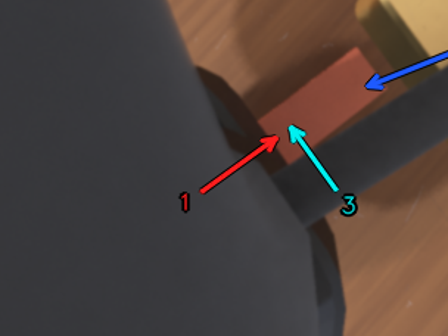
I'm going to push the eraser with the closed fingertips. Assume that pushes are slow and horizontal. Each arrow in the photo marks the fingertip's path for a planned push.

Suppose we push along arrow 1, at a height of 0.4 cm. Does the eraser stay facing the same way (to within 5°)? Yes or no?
Yes
